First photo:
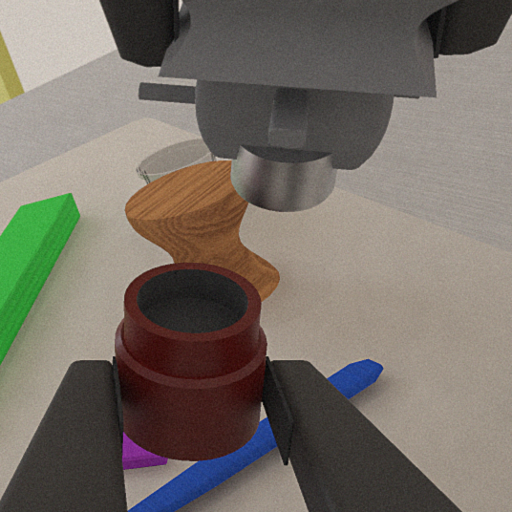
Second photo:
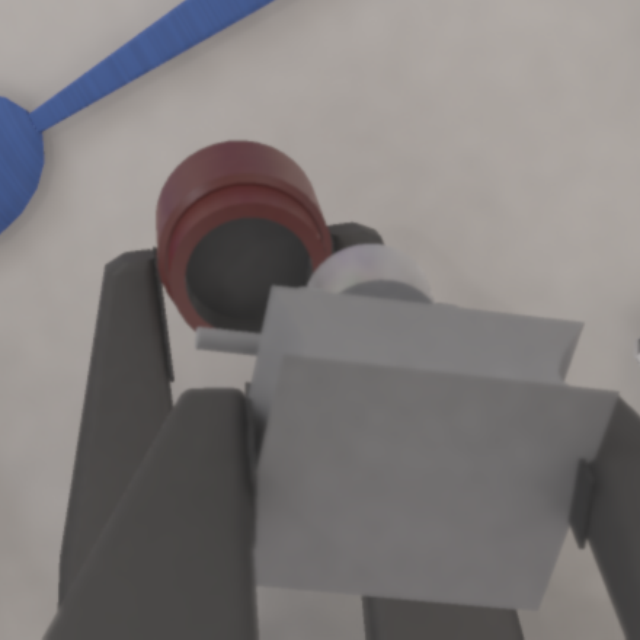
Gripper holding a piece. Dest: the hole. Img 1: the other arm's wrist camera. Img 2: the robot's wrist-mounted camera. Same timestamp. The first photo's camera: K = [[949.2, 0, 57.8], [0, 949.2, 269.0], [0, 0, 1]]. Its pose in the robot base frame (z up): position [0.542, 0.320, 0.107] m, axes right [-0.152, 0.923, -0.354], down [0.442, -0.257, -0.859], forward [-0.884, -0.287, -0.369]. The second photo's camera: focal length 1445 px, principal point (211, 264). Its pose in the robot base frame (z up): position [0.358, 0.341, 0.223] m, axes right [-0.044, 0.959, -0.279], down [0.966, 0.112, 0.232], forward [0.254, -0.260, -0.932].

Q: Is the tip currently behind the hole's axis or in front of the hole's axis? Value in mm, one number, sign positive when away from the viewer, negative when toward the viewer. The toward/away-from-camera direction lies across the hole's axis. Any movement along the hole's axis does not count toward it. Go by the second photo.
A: -1.2
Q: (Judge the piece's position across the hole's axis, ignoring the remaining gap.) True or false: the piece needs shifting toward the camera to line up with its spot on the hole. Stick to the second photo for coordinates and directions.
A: False
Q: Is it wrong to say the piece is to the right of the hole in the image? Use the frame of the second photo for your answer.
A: No
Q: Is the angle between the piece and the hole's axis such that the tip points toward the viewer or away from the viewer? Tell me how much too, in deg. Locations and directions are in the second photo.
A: 8° toward
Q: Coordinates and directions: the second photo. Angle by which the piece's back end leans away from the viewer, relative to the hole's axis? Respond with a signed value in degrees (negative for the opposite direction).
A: 8
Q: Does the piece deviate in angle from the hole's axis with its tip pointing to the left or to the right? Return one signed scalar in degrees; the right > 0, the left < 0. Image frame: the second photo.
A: 3
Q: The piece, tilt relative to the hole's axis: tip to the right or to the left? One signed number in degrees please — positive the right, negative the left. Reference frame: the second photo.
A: 3
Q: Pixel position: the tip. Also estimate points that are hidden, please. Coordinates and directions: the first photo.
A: (281, 182)
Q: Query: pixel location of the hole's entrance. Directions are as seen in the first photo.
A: (192, 299)
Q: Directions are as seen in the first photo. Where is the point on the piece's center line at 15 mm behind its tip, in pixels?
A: (292, 95)
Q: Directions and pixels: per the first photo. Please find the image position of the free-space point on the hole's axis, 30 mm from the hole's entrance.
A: (199, 124)
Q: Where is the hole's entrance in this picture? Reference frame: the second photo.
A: (249, 277)
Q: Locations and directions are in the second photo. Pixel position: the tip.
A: (365, 295)
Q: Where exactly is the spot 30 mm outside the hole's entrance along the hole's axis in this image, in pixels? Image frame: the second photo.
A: (270, 377)
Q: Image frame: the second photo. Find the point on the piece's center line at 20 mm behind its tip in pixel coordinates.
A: (391, 390)
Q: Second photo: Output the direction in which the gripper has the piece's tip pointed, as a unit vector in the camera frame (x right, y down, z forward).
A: [-0.05, -0.50, 0.86]
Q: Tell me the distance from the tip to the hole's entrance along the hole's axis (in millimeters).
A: 18.4
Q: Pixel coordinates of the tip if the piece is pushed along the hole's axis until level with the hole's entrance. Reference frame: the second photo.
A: (344, 241)
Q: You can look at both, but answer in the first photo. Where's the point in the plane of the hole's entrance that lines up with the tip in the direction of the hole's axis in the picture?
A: (271, 283)
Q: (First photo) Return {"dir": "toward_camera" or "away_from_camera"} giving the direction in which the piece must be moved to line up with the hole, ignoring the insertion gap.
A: {"dir": "toward_camera"}
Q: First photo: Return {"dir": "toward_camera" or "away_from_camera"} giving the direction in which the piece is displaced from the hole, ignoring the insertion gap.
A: {"dir": "away_from_camera"}
